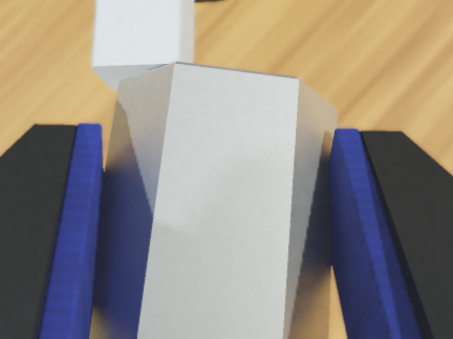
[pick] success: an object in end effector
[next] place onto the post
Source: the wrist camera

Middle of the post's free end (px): (144, 77)
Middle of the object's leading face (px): (228, 93)
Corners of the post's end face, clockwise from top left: (90, 66), (180, 63), (194, 87), (112, 90)
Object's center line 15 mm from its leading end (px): (212, 252)
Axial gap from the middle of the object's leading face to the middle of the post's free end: 2.9 mm
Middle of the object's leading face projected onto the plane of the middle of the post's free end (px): (228, 65)
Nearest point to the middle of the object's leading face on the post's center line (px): (143, 104)
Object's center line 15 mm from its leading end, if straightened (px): (229, 253)
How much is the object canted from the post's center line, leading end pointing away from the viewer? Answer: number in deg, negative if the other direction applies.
-1
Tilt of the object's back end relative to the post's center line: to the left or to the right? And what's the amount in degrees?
Left, 6°
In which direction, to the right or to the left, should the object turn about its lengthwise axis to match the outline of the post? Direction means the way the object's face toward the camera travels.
Left
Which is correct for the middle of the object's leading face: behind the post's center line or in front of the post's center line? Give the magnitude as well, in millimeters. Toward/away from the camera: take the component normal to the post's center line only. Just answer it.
In front, 4.9 mm
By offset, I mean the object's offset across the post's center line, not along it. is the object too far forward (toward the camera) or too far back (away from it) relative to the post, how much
too far forward, 4.9 mm
